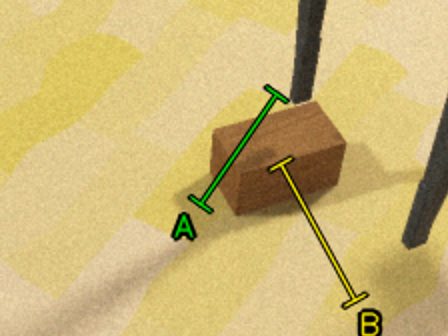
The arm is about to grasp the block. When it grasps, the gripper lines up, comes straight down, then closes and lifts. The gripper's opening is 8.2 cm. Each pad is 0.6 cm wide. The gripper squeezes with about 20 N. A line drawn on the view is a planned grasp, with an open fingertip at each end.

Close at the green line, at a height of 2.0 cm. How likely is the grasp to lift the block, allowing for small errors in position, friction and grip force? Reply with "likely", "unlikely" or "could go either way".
unlikely
